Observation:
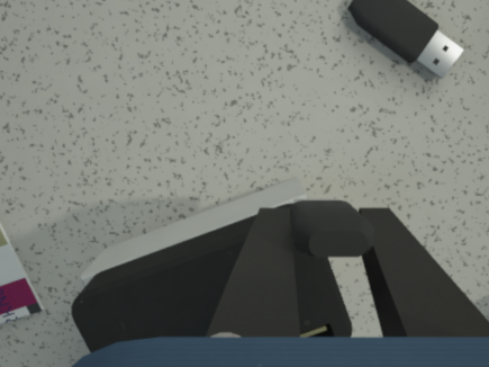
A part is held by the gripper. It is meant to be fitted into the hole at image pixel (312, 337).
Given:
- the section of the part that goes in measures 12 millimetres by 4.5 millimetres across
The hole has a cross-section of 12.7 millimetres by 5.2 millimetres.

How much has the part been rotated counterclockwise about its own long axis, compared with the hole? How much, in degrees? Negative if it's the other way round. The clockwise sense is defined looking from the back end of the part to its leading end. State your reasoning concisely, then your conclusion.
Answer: Across its leading end, its midline runs from (293,207) to (339,207)
Matched to the hole, that would run from (295,215) to (337,199)
So it's rolled about 20° clockwise
Final answer: -20
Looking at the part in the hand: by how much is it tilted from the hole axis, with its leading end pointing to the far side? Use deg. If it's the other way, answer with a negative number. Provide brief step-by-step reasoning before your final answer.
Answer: Leading end at (316,207)
30 mm back along its center line: (330,230)
If it were straight, that would be at (334,243)
The difference has a component of 13.2 px to the near side
At about 4.64 px/mm, that's 13.2 / 4.64 = 2.8 mm
Its back end leans asin(2.8 / 30) = 5° that way, so its leading end points to the far side
Final answer: 5
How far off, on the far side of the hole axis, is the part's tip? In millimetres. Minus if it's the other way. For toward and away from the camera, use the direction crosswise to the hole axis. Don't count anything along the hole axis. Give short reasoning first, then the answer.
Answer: Leading end at (316,207), hole at (312,337)
Gap along the axis ≈ 9.3 mm
Pushed straight in, it lands at (312,199)
Its miss has a component of 131.8 px to the near side
Scale that way ≈ 3.17 px/mm
Offset = 131.8 / 3.17 = 41.6 mm
Final answer: -41.6
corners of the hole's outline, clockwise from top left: (290,336), (329,322), (335,337), (295,351)
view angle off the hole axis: 30°
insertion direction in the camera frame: [-0.03, -0.25, 0.97]
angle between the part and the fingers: 20°
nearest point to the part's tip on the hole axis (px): (316,353)
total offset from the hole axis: 43.2 mm
